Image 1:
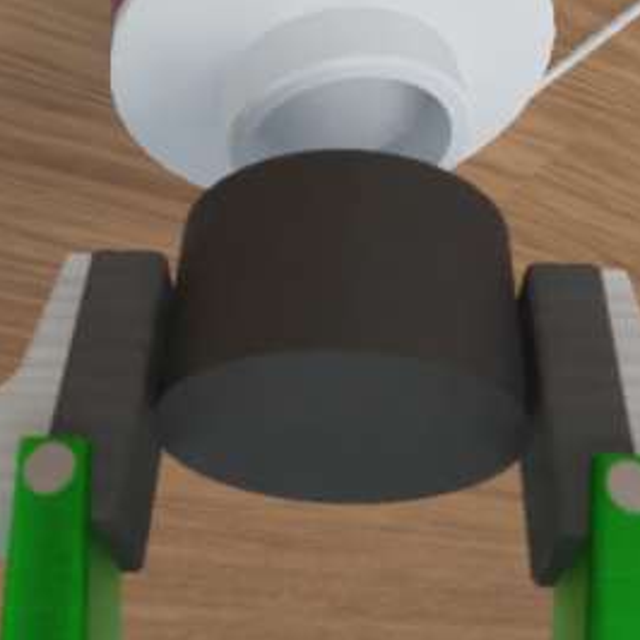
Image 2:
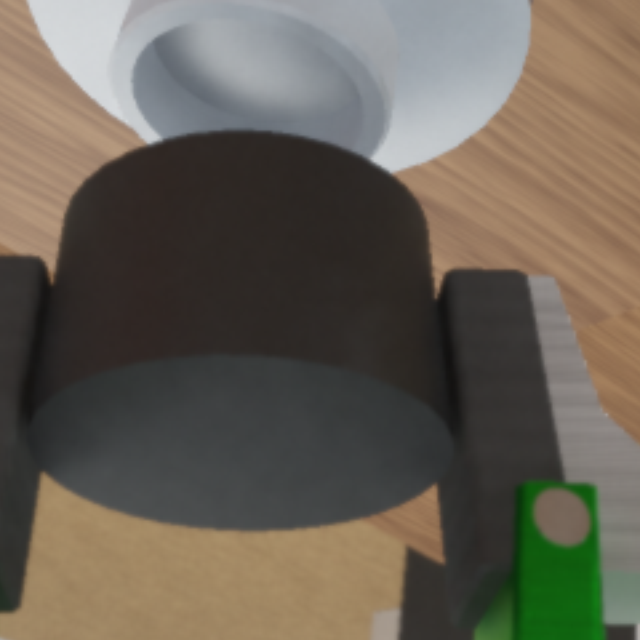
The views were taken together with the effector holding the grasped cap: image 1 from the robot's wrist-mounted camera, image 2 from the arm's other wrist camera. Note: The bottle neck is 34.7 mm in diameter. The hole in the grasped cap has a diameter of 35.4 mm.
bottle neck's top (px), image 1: (351, 147)
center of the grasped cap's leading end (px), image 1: (346, 247)
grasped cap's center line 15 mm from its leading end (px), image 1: (343, 361)
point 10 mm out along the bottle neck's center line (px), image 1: (363, 206)
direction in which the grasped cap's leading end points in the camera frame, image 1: [0.03, -0.73, 0.69]
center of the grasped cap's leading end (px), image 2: (245, 242)
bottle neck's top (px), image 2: (246, 104)
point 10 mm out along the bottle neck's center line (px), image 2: (229, 170)
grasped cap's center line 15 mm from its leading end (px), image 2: (241, 370)
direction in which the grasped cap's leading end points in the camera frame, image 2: [0.03, -0.73, 0.69]
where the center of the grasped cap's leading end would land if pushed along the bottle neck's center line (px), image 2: (273, 122)
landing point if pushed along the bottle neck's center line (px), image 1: (327, 138)
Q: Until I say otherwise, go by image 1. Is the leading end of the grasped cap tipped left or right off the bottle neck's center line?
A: right
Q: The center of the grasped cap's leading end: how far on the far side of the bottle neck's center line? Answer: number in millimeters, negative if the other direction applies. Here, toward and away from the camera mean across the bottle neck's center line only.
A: -3
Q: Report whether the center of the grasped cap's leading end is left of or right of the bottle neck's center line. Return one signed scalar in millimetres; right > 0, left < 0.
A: -3
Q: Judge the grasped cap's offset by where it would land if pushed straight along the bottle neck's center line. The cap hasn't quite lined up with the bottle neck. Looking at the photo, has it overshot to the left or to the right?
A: It has overshot to the left.
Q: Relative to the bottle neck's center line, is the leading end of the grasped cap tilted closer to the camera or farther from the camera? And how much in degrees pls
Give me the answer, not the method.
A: 1° farther
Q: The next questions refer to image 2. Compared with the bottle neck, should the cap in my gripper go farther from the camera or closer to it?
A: It should go closer to the camera.
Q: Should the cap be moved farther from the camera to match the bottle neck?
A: No
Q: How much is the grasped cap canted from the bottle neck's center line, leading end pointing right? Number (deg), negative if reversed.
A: -10
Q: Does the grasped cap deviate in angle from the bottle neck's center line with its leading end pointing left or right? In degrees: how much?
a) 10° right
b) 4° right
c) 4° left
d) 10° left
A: d
